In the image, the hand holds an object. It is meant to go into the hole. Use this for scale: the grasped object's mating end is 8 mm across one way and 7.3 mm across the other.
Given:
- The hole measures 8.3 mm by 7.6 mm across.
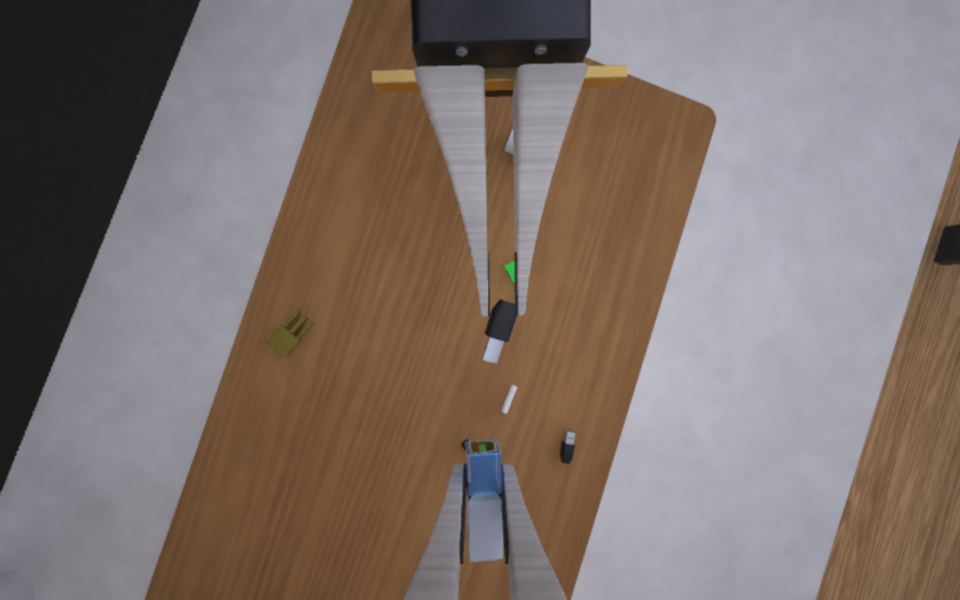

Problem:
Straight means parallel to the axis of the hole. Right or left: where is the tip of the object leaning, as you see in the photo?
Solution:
left
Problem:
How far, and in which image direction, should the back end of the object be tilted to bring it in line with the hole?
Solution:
18.7° to the left
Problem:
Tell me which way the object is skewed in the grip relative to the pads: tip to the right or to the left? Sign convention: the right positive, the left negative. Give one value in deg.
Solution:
-18.7
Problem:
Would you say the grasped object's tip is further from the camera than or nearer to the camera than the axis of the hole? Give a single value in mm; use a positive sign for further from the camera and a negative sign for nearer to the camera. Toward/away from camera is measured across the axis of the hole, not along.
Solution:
+71.1
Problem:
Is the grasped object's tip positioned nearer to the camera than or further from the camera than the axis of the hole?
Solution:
further
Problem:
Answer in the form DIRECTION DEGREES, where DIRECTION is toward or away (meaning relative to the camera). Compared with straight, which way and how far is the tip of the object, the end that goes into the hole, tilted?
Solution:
toward 2.4
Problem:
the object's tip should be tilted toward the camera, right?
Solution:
no
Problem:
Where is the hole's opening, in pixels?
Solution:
(482, 446)
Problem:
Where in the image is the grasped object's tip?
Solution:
(488, 360)
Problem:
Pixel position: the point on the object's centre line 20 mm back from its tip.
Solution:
(501, 322)
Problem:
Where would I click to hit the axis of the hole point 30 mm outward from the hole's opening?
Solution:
(480, 354)
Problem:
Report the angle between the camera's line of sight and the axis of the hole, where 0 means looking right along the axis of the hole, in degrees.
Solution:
66.2
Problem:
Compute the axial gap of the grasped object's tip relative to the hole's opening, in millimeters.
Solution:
12.4
